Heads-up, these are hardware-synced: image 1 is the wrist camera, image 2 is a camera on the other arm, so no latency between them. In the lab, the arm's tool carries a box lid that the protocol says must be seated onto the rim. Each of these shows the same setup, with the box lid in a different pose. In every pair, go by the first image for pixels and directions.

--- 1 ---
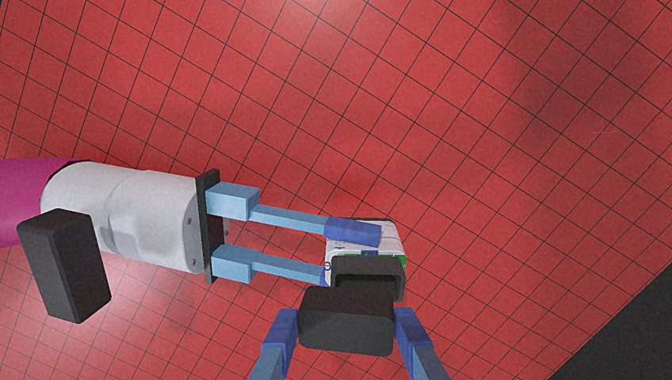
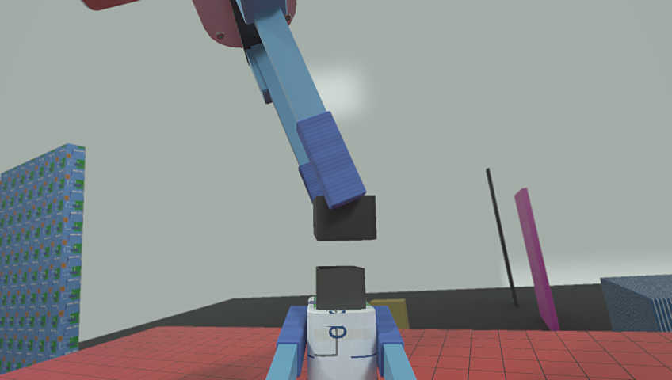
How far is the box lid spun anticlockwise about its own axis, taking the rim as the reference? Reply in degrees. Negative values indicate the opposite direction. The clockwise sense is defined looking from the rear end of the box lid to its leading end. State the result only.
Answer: +2
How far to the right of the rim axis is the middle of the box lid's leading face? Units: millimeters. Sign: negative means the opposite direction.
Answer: -12.0
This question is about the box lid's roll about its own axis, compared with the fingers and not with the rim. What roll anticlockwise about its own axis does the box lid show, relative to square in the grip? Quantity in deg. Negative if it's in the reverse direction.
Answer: 0
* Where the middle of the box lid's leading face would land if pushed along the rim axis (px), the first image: (347, 288)
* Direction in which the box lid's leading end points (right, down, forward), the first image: [0.15, -0.35, 0.92]

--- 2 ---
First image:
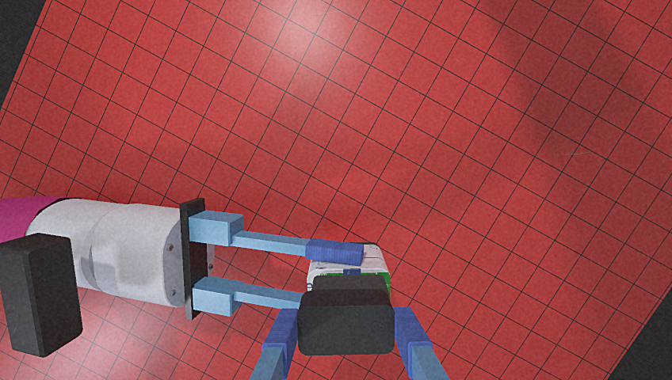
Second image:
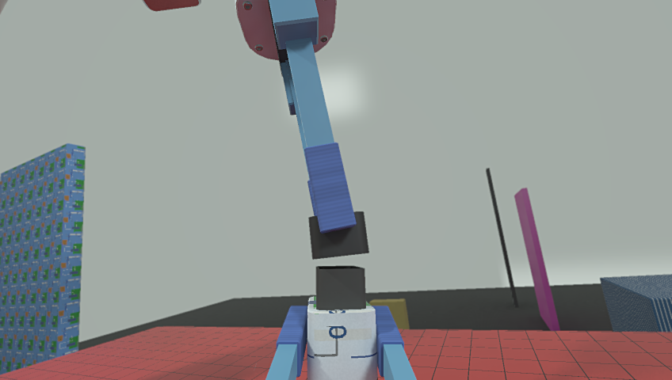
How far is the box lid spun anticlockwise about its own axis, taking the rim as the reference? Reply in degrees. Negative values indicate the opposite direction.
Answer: 0
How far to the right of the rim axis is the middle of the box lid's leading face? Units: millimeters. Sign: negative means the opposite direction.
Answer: -3.1
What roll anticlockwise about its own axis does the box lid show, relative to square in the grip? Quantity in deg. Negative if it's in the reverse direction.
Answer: 0
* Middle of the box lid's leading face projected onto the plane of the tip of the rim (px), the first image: (344, 306)
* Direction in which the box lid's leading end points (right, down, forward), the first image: [0.00, -0.09, 1.00]

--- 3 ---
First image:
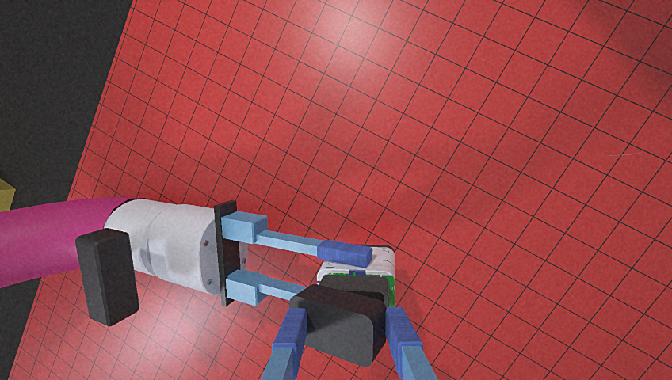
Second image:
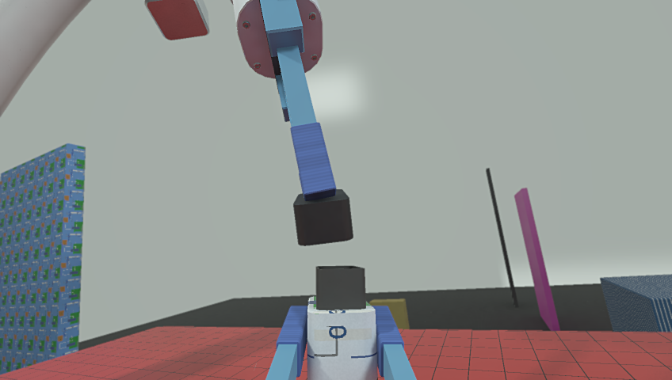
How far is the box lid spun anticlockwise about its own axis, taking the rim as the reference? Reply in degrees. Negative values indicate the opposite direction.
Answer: -2
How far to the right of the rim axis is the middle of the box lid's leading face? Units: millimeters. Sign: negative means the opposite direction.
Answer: -2.5
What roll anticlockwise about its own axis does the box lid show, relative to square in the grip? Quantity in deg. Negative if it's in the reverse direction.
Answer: -2
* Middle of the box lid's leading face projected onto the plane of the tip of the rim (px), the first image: (349, 295)
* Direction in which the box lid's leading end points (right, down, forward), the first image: [0.49, -0.08, 0.87]
